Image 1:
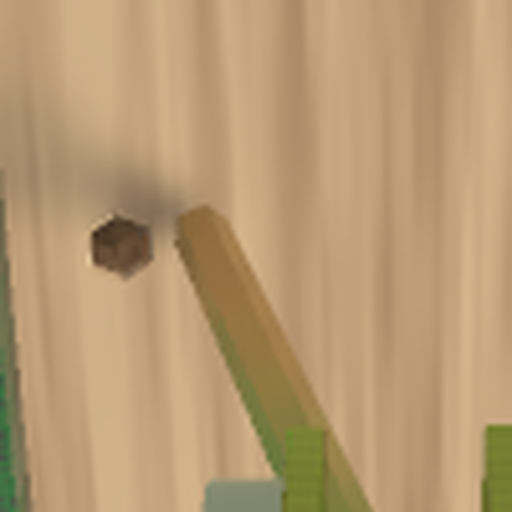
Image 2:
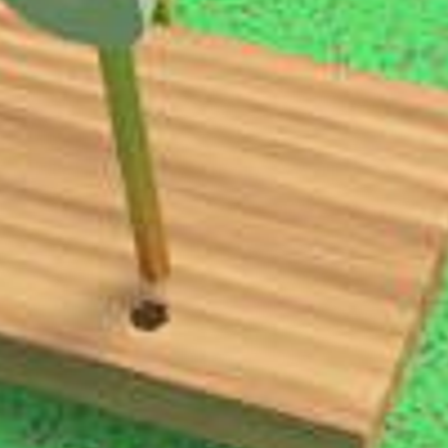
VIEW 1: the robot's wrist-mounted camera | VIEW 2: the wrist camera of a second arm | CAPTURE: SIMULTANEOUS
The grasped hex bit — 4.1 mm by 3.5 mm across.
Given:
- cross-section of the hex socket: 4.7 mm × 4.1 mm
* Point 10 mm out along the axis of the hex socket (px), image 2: (142, 260)
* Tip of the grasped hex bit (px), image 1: (200, 230)
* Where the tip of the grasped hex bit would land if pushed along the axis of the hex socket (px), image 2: (157, 277)
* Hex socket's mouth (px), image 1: (120, 247)
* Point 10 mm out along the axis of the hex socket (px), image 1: (145, 312)
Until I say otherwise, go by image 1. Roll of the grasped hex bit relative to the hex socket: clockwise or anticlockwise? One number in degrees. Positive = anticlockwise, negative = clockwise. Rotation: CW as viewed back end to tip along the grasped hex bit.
-10
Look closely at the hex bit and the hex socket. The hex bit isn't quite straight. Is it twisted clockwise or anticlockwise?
clockwise
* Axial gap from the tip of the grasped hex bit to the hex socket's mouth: 1 mm
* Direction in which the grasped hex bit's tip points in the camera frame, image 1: [-0.27, -0.43, 0.86]
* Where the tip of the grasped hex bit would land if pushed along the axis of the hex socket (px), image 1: (197, 223)
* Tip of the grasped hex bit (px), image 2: (156, 271)
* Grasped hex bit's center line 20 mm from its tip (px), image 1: (256, 350)
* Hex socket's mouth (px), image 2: (148, 315)
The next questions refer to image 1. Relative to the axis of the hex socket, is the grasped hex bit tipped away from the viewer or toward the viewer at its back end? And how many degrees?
Toward, 4°
